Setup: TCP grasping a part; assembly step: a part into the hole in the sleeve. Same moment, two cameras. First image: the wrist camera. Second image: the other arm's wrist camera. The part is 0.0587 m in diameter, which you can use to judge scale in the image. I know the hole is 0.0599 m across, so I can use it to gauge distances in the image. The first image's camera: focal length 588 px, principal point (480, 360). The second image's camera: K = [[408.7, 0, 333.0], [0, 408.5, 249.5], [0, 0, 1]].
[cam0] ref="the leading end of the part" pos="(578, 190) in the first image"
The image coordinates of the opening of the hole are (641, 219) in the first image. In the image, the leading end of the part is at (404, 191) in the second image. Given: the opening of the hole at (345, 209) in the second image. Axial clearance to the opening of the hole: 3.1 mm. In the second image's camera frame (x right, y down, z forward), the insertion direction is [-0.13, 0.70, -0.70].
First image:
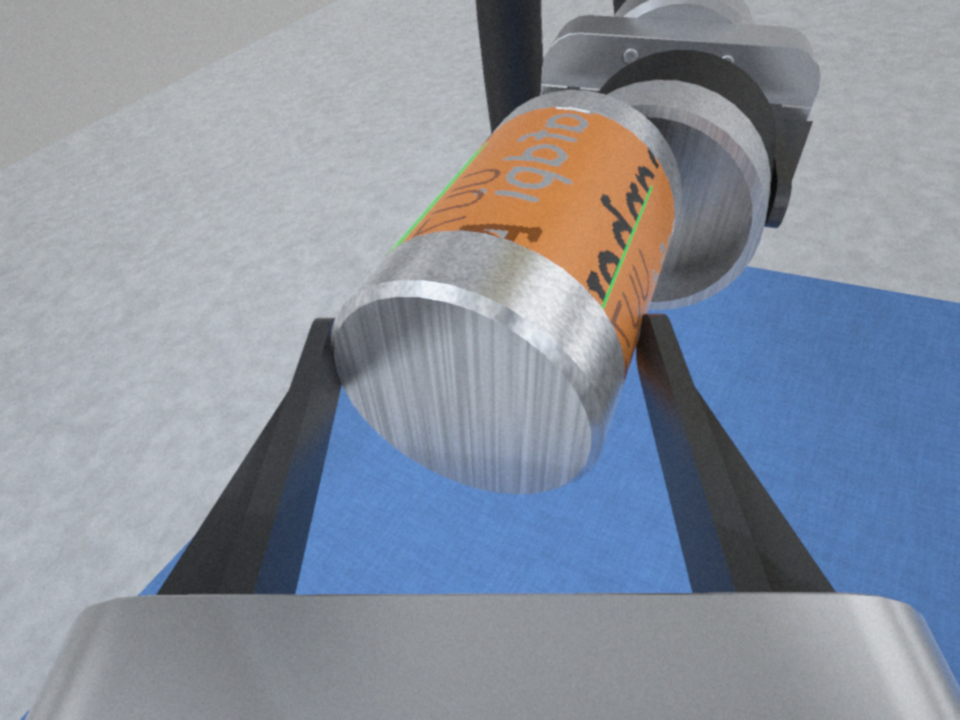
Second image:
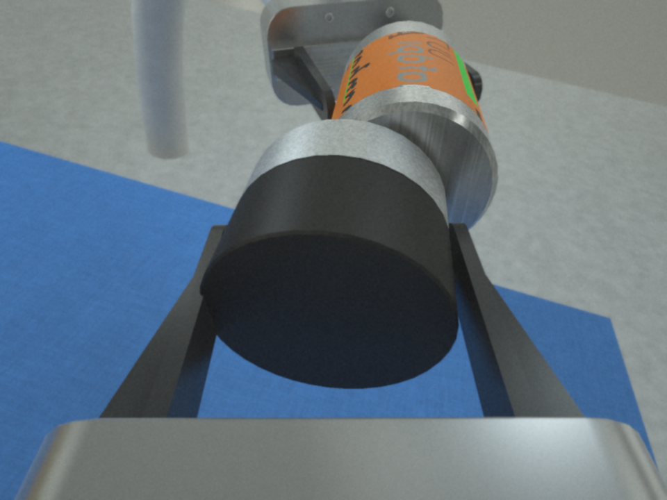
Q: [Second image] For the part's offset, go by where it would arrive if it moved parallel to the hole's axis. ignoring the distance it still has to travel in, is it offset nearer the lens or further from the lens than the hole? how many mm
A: nearer the lens, 7.5 mm
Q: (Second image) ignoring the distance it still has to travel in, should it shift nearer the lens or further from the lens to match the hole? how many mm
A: further from the lens, 7.5 mm
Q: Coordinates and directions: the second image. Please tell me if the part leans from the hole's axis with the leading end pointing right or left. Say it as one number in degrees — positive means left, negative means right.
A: -1
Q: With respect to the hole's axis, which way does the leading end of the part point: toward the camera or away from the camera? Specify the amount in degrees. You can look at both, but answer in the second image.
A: Toward, 2 degrees
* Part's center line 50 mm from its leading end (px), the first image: (521, 291)
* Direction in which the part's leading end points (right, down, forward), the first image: [0.38, -0.67, 0.64]
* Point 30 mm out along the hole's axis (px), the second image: (354, 161)
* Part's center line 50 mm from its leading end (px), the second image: (403, 122)
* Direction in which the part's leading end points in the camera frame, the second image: [-0.12, 0.68, -0.73]
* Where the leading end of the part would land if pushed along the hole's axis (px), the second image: (404, 196)
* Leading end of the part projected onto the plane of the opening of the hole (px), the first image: (581, 185)
